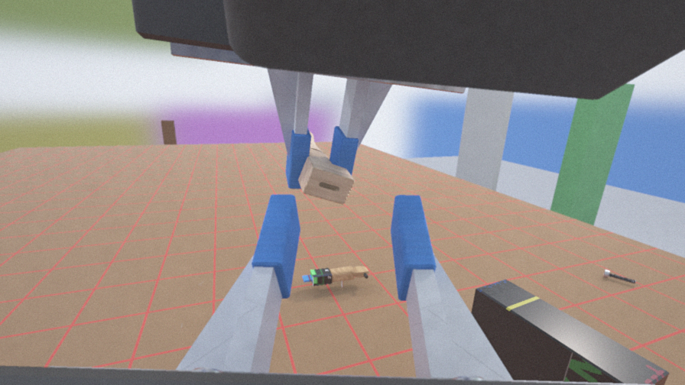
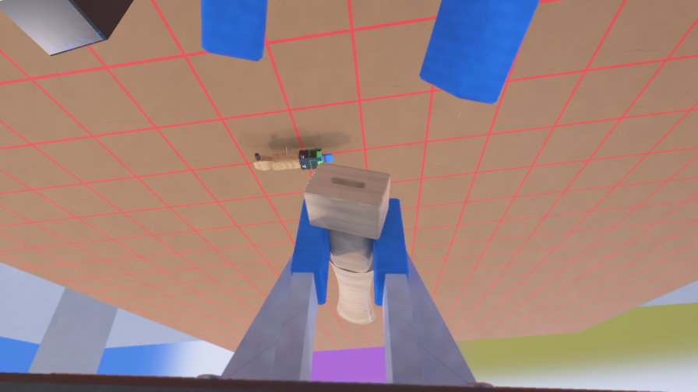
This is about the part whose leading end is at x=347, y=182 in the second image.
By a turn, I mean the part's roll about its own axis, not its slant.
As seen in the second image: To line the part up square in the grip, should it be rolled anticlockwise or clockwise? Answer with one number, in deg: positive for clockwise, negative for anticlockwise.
-15.7

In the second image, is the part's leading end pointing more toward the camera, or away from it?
toward

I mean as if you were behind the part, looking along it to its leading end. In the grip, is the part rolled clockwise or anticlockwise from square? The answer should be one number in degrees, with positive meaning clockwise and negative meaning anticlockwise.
-15.7

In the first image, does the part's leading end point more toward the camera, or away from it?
toward
